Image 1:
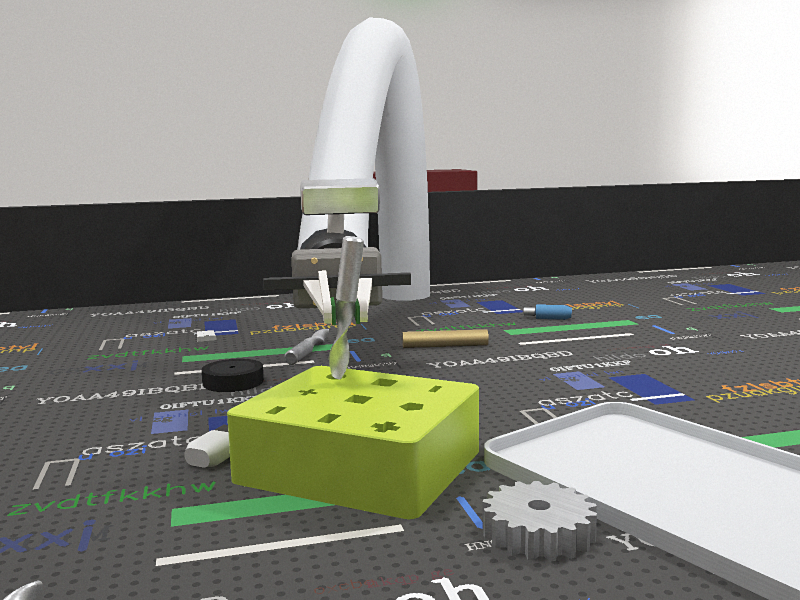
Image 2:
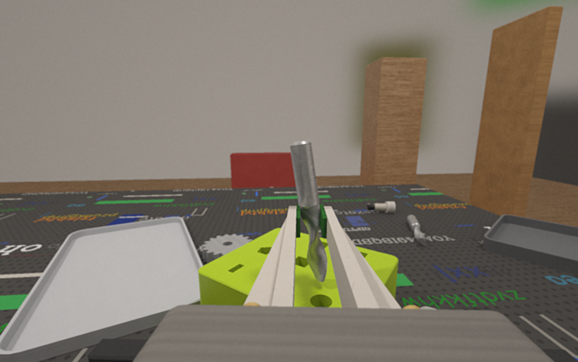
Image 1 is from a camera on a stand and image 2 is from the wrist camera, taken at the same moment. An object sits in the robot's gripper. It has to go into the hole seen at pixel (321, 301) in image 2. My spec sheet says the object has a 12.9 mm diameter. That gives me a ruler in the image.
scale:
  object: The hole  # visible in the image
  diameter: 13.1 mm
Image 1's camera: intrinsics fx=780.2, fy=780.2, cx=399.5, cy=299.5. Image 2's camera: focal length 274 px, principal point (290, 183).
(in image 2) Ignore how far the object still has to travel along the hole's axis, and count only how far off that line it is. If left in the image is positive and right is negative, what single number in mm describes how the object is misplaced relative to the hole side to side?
+1 mm
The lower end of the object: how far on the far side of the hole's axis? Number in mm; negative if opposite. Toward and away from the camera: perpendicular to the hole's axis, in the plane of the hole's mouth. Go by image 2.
+17
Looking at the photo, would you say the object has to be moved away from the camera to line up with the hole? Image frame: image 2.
No
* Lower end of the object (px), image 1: (336, 376)
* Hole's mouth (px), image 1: (336, 376)
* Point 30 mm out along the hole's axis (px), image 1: (334, 331)
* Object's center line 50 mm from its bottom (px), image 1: (346, 298)
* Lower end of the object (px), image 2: (319, 277)
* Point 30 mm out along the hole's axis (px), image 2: (322, 254)
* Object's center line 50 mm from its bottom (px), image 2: (308, 203)
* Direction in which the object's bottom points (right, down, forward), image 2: [0.15, 0.97, 0.18]
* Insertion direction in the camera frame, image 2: [0.00, 0.98, 0.21]
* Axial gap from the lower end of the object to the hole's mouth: 5 mm
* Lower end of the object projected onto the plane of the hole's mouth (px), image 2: (319, 284)
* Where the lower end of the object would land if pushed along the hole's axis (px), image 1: (337, 384)
